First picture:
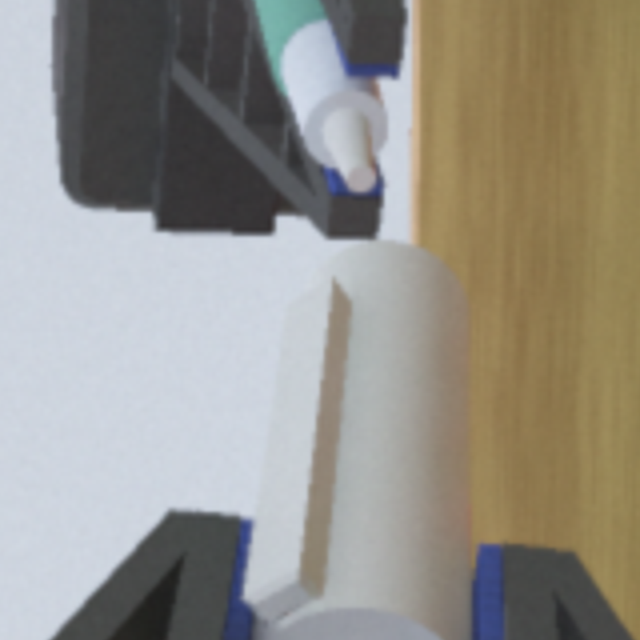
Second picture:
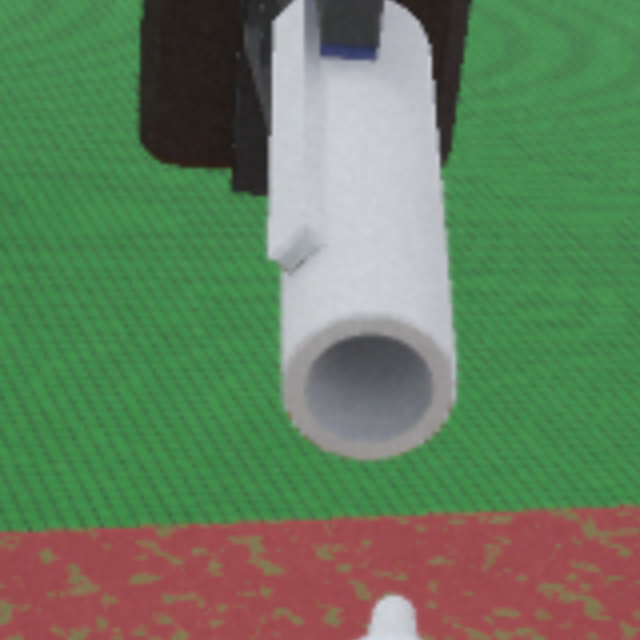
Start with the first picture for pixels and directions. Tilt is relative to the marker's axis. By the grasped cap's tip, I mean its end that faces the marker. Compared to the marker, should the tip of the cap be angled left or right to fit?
Left.
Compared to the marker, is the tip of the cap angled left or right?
Right.
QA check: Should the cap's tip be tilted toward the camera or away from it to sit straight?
The tip should be tilted 8° toward the camera.
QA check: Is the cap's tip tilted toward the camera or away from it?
The tip is tilted 8° away from the camera.
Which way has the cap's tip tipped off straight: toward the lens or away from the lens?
Away from the lens, by 8°.
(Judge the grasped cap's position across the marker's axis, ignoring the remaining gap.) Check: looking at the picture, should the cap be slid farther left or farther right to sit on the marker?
Farther right
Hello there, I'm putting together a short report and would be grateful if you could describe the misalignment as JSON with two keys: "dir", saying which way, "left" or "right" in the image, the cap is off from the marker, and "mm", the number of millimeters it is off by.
{"dir": "left", "mm": 1}
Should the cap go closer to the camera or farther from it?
Farther
